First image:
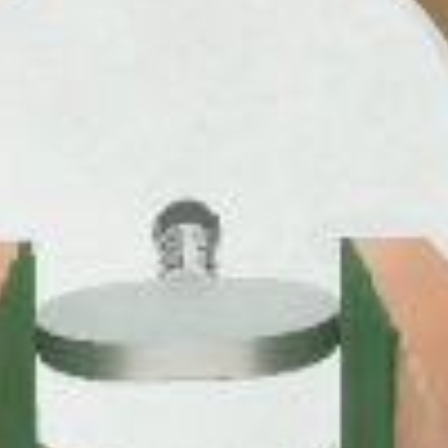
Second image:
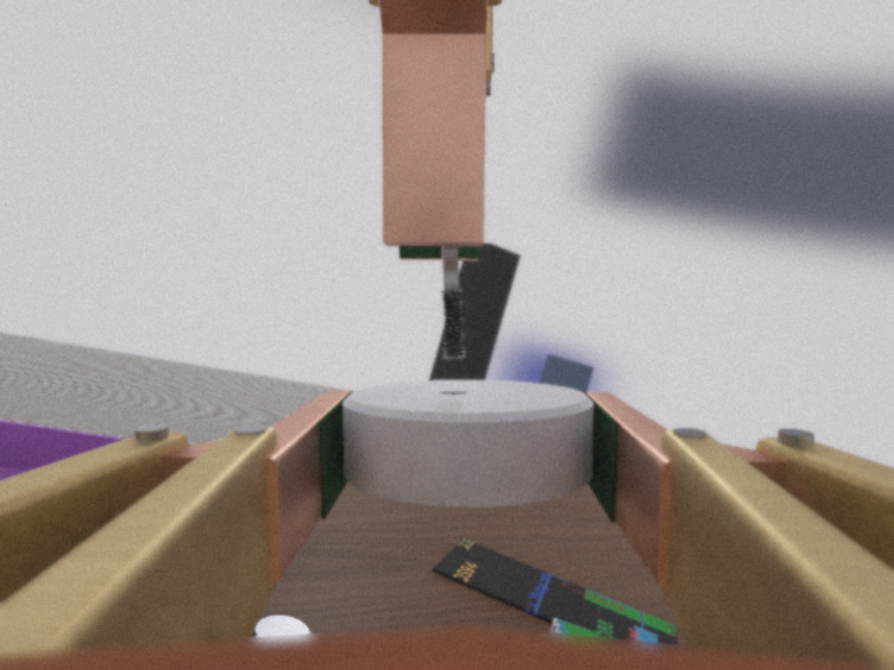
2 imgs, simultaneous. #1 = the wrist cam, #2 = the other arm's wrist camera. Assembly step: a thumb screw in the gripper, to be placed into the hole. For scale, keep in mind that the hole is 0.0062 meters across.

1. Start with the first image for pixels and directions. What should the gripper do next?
Tilt the thumb screw's tail end 2.9° toward the top of the picture, pivoting on its tip. Then slide it straight in.
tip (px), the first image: [187, 250]
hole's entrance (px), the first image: [186, 233]
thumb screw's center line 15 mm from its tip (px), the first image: [187, 300]
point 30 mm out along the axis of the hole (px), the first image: [187, 314]
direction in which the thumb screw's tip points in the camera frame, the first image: [0.03, -0.14, 0.99]
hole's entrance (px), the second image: [454, 392]
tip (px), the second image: [454, 357]
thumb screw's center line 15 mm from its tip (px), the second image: [451, 288]
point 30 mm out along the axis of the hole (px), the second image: [454, 255]
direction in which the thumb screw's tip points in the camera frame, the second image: [0.05, 1.00, 0.03]
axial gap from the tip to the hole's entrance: 8 mm
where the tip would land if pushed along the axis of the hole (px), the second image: [454, 392]
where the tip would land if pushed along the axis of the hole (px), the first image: [187, 232]
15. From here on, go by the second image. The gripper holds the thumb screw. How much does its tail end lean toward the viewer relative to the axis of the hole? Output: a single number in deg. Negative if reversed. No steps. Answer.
-0.1
